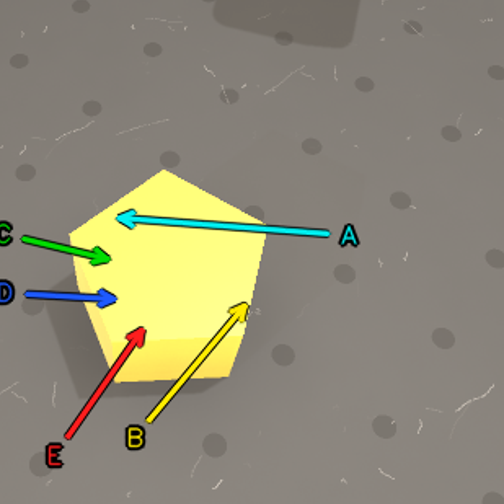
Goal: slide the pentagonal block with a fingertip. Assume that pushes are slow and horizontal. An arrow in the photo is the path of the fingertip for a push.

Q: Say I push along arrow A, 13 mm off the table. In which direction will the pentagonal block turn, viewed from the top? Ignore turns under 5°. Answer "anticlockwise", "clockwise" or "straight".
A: anticlockwise
